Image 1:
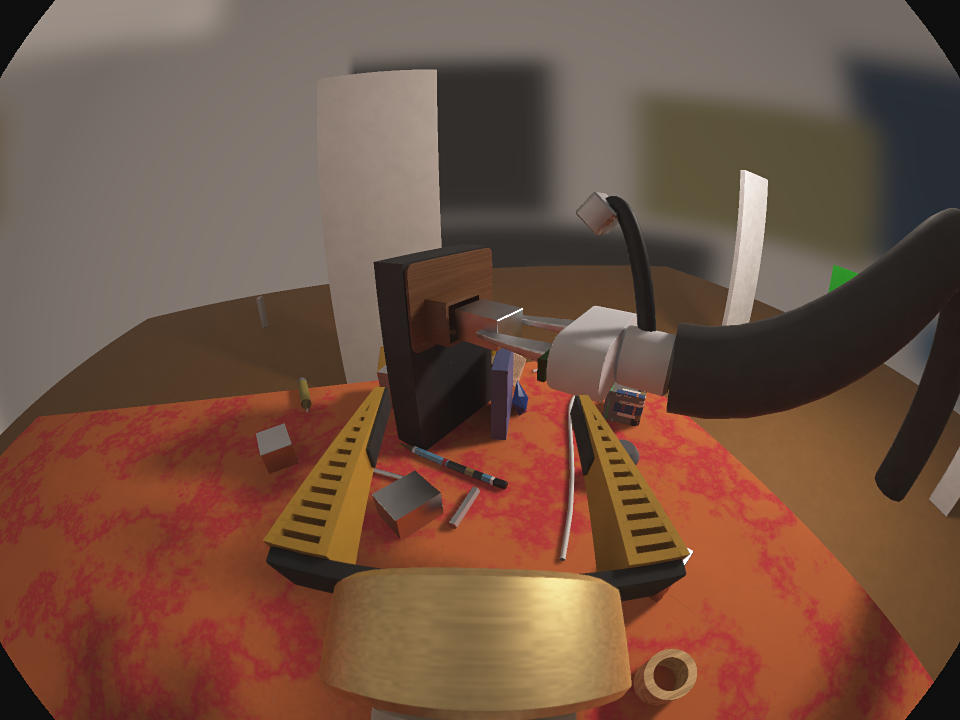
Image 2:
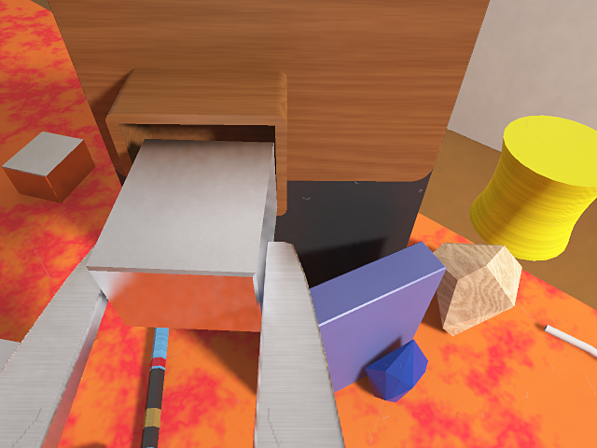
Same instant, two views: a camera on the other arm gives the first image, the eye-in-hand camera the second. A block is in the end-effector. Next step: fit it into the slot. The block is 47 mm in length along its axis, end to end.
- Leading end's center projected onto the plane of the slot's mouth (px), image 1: (467, 317)
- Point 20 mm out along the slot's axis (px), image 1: (482, 322)

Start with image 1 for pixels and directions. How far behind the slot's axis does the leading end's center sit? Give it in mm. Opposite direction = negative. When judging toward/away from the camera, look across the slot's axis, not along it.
3
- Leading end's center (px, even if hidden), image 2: (216, 174)
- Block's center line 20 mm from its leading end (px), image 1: (485, 322)

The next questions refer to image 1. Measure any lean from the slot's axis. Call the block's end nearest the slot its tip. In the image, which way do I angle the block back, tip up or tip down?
Tip down

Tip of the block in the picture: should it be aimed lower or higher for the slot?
lower

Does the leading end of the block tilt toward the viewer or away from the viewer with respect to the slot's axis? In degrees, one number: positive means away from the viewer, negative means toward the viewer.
3

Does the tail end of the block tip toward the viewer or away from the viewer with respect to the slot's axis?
Toward
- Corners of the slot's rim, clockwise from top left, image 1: (448, 306), (479, 294), (479, 328), (450, 343)
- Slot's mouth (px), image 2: (205, 170)
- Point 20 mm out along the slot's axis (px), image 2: (196, 216)
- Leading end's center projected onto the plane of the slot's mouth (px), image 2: (216, 171)

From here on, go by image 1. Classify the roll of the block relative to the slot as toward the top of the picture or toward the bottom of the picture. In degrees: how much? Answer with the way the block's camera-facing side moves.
1° down
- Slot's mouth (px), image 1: (465, 318)
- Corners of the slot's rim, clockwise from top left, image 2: (118, 123), (275, 125), (277, 209), (147, 208)
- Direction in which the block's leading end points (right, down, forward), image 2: [0.05, -0.76, 0.65]
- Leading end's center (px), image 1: (468, 317)
